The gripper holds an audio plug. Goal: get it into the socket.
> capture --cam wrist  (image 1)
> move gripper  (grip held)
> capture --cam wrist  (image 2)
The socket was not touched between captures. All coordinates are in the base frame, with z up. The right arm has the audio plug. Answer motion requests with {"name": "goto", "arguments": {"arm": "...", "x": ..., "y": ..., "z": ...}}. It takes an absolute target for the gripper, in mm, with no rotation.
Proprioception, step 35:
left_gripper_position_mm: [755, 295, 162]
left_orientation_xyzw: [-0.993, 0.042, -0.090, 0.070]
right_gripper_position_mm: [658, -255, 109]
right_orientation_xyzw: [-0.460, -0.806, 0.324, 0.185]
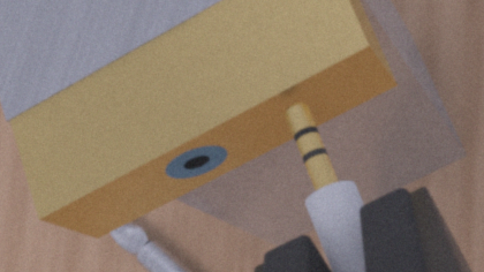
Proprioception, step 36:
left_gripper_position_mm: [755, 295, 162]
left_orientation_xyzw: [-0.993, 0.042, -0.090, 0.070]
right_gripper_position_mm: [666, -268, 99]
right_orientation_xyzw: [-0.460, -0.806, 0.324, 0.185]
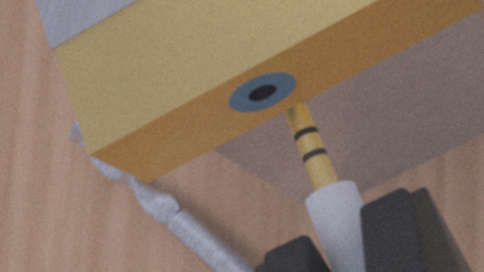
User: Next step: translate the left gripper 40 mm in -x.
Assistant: {"name": "goto", "arguments": {"arm": "left", "x": 715, "y": 295, "z": 162}}
